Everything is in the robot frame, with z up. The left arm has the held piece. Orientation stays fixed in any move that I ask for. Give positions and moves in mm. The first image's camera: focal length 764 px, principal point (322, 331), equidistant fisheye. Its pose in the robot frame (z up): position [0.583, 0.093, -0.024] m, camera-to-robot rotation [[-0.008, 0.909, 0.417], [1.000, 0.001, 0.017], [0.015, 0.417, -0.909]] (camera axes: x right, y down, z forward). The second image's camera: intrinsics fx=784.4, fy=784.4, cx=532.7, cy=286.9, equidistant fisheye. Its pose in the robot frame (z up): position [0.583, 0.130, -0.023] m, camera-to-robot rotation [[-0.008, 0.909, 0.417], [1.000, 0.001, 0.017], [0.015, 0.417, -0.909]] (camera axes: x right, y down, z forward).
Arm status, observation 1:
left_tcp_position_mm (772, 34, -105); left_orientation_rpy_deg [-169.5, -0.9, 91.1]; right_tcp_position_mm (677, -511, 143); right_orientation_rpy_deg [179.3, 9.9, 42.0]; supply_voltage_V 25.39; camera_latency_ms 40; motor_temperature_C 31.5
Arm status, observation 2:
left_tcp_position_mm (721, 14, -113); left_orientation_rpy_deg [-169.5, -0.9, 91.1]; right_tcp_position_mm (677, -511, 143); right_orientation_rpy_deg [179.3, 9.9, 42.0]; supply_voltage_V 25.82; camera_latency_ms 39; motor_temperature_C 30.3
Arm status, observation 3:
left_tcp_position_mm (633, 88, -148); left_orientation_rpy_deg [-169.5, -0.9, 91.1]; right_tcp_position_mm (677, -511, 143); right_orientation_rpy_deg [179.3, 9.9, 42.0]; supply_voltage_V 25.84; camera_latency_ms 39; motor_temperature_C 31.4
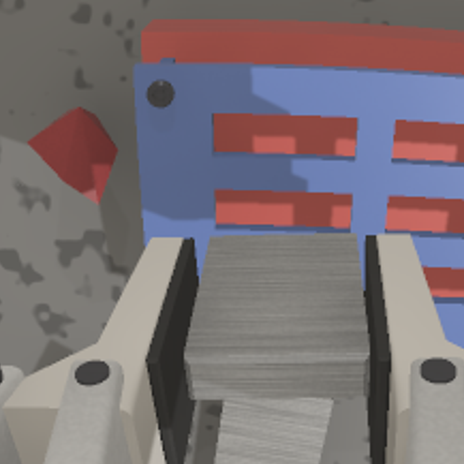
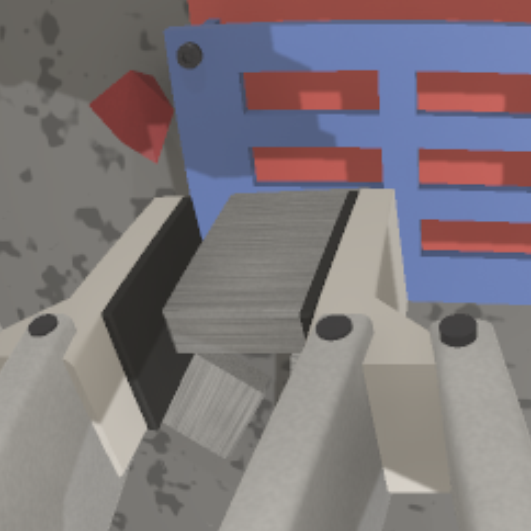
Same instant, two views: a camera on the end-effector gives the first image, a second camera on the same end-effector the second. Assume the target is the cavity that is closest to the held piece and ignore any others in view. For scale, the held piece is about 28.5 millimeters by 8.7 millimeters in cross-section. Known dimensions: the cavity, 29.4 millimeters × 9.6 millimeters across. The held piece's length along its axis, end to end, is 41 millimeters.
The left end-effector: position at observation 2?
(721, 14, -113)
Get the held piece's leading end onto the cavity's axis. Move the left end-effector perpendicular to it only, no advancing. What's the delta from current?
(-2, -1, 0)
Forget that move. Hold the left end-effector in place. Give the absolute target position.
(633, 88, -148)
